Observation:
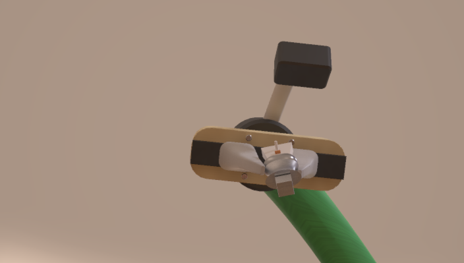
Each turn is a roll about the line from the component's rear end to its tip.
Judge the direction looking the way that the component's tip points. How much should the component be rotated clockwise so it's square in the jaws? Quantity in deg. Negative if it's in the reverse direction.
-19
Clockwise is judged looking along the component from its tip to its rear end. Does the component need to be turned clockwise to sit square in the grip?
yes
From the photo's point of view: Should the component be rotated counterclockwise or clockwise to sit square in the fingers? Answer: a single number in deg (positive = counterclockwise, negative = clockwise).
-19
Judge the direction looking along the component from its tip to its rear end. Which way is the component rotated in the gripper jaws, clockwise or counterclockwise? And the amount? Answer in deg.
19° counterclockwise
